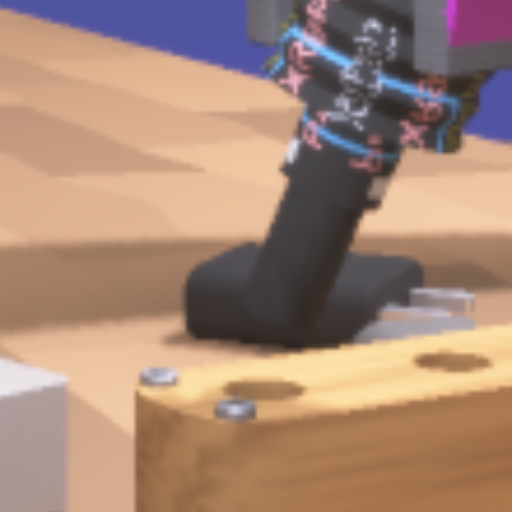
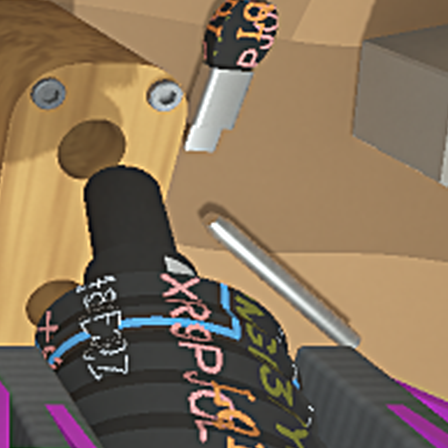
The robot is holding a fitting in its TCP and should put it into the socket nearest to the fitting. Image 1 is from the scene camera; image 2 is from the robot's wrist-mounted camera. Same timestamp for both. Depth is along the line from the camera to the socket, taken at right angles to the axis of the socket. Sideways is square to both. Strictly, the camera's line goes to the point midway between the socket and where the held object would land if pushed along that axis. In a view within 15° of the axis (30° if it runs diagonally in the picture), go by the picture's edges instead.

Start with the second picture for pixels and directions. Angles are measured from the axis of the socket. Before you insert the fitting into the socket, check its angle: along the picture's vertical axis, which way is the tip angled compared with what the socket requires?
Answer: Up

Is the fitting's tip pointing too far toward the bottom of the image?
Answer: No

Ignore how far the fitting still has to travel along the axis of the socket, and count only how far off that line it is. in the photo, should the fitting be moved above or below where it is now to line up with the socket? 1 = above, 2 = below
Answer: 1

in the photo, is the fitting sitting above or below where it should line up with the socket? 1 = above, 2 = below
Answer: 2

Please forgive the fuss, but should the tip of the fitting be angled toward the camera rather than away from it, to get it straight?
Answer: Yes

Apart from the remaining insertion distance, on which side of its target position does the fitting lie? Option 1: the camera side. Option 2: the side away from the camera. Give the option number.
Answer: 2

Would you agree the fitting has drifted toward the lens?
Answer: No

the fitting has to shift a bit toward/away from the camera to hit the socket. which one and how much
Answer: toward, 2.0 mm
